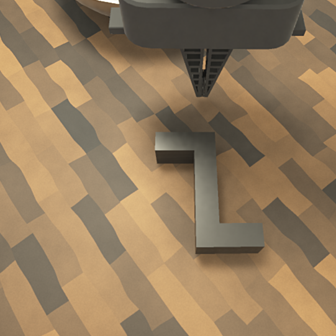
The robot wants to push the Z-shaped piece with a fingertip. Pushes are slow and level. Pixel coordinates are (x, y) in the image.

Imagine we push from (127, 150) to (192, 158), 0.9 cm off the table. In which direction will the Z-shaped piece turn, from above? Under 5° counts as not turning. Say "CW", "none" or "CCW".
CW
